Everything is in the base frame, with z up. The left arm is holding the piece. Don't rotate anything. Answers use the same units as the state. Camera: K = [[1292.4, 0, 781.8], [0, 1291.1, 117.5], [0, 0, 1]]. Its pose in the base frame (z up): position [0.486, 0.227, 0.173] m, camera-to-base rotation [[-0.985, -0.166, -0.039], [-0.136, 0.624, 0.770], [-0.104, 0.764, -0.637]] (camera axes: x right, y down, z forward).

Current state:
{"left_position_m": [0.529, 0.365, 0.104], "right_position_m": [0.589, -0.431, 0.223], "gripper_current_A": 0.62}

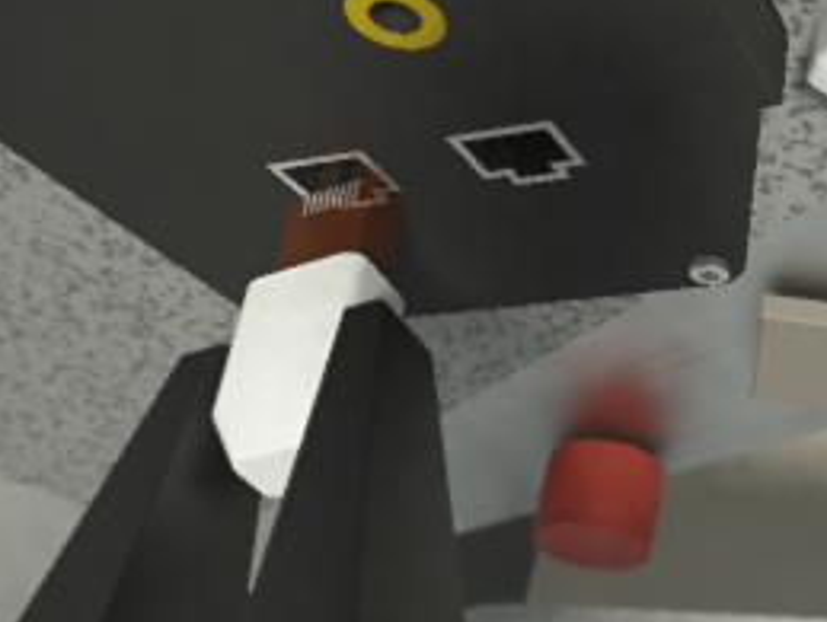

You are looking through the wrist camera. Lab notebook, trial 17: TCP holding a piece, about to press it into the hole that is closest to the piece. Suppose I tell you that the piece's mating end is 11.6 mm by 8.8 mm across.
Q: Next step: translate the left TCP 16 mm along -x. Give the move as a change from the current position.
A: [-0.016, 0.000, 0.000]

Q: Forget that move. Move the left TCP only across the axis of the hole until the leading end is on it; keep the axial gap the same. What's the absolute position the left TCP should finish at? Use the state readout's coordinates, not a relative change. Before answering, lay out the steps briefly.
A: Now at [0.529, 0.365, 0.104]
Move by [0.002, -0.003, 0.000]
x: 0.529 + 0.002 = 0.531
y: 0.365 - 0.003 = 0.362
z: 0.104 + 0.000 = 0.104
Final answer: [0.531, 0.362, 0.104]
